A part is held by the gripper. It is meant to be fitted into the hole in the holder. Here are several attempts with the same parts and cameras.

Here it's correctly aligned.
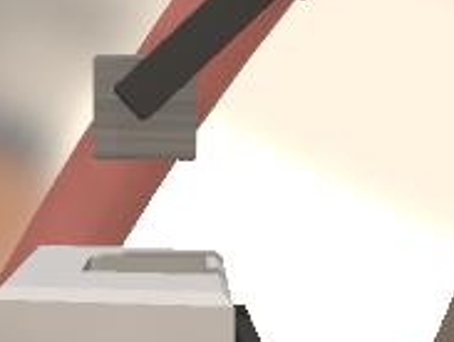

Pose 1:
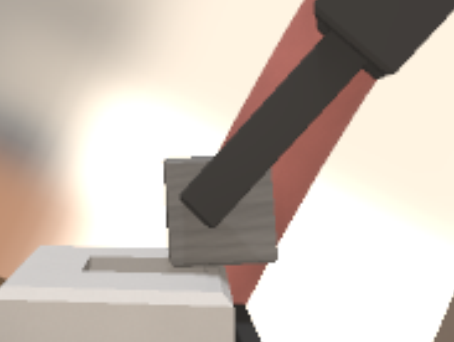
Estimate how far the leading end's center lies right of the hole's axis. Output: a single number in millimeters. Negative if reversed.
+15.1

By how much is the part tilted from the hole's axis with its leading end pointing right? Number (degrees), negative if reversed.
+4

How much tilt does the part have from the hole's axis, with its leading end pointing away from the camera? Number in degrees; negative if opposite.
-2

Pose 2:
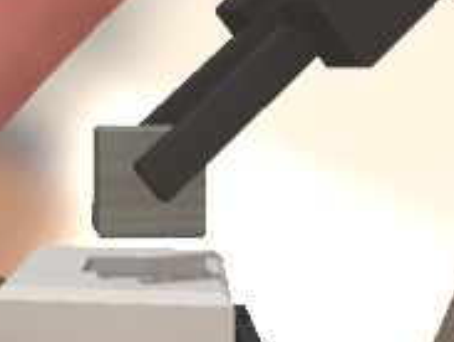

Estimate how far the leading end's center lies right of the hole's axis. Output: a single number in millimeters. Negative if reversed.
+0.5

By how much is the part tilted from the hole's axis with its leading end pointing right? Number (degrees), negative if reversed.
0

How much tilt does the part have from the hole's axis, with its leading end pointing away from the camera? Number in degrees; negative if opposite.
0

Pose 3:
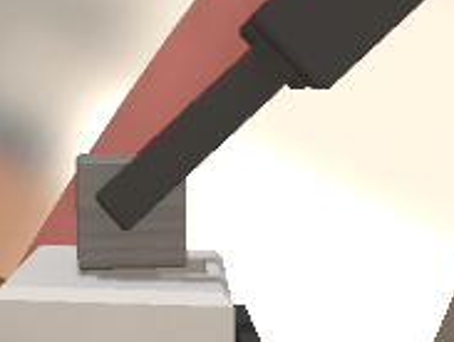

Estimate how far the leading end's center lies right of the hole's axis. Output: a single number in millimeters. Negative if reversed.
-3.0

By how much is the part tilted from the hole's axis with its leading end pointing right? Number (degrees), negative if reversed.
+1

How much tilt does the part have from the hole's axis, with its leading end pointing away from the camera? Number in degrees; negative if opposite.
+2

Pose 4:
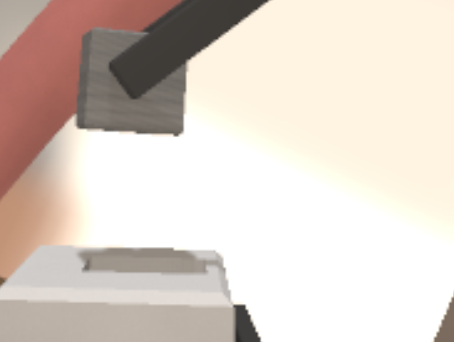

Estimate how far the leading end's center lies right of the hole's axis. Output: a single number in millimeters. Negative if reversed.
-3.8

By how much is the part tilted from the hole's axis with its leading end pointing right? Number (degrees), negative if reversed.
-4

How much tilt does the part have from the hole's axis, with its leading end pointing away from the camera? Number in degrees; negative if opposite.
-4

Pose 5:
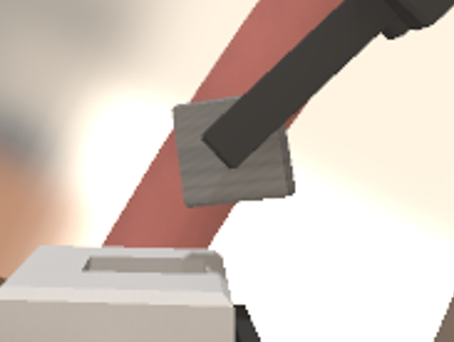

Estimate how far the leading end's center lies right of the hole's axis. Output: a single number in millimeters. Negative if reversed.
+19.1

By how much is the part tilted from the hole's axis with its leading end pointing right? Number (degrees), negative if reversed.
+8

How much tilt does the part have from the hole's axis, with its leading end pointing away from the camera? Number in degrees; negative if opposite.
-6

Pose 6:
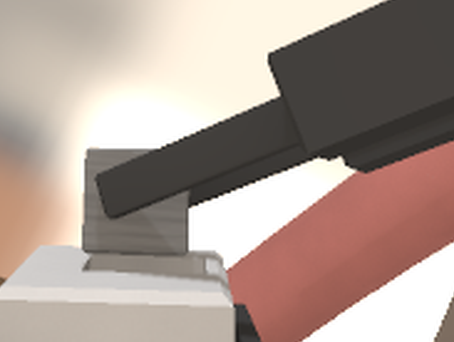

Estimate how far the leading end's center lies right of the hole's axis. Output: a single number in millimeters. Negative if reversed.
-1.9

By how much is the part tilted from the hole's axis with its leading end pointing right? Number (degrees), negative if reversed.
-1

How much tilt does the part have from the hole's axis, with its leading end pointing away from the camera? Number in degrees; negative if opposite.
-8

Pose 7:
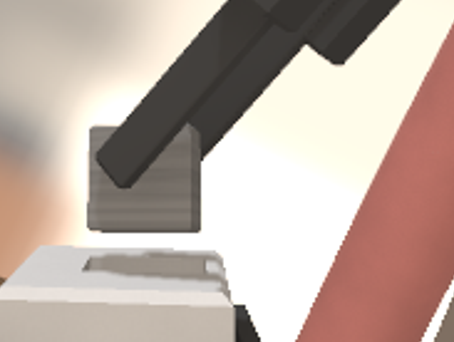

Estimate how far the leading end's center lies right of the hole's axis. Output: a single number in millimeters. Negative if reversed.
-0.1

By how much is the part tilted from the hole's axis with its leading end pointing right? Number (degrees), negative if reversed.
0

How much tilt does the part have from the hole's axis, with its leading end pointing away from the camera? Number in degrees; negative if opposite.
-12
